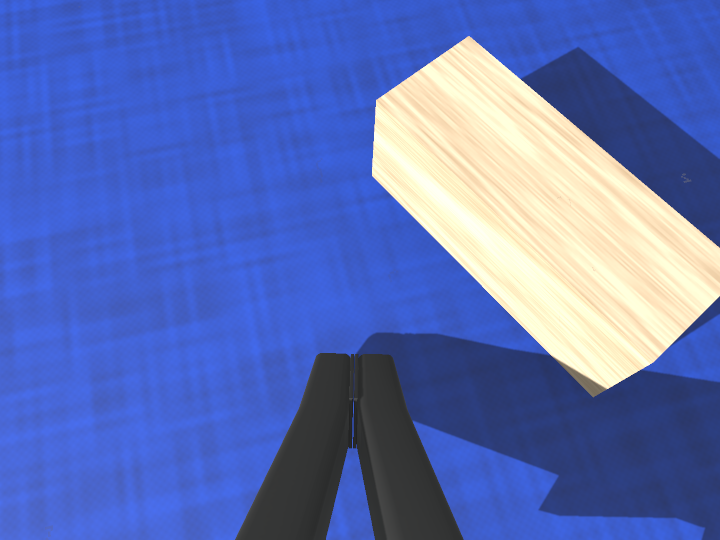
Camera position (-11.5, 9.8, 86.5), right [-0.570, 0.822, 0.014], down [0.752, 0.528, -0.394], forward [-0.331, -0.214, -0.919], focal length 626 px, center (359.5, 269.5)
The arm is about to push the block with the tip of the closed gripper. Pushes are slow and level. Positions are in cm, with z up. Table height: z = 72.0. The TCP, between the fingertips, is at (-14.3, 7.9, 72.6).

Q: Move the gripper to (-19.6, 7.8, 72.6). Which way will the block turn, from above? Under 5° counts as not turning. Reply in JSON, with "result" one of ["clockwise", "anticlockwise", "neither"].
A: {"result": "clockwise"}
